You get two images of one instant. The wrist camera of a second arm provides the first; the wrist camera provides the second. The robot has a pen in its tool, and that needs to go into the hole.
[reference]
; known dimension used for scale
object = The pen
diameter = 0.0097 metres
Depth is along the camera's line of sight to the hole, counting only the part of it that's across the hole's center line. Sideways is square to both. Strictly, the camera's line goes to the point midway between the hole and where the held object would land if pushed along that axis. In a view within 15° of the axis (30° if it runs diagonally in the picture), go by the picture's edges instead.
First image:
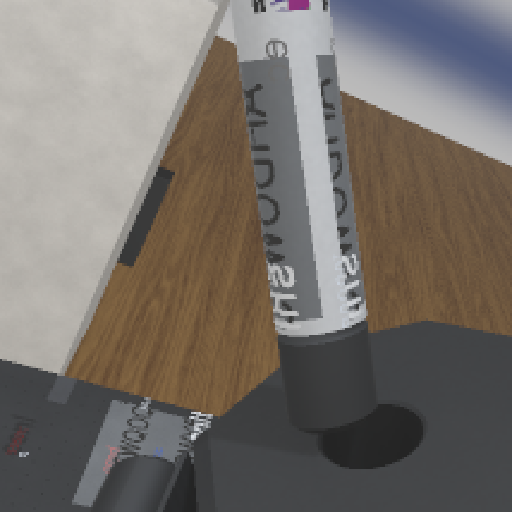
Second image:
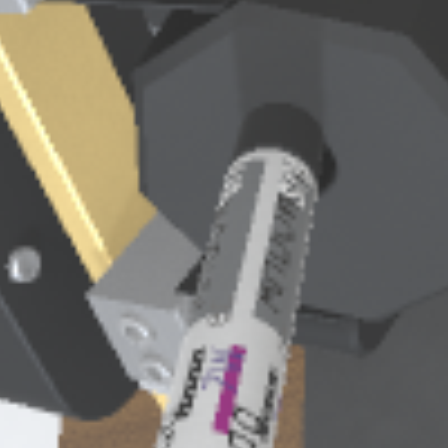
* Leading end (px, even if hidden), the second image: (282, 135)
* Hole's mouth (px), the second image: (288, 161)
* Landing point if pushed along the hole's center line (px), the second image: (285, 130)
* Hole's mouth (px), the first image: (372, 431)
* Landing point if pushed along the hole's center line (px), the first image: (335, 425)
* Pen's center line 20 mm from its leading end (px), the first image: (311, 241)
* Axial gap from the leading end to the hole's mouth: 1.0 mm
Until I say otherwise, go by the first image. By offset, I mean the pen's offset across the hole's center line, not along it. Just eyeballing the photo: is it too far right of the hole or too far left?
It's too far left.
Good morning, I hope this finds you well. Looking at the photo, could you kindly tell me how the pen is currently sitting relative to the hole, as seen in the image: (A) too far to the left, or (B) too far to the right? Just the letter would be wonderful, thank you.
A
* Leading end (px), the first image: (334, 418)
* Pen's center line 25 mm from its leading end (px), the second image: (254, 263)
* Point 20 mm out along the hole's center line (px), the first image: (356, 268)
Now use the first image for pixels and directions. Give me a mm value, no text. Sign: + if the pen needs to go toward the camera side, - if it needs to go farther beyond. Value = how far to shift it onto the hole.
2.2
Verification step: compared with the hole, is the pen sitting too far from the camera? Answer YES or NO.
YES
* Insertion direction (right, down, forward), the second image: [0.24, -0.67, 0.71]
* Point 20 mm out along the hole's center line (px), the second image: (233, 277)
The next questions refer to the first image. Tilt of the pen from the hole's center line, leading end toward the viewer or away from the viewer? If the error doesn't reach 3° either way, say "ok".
Toward
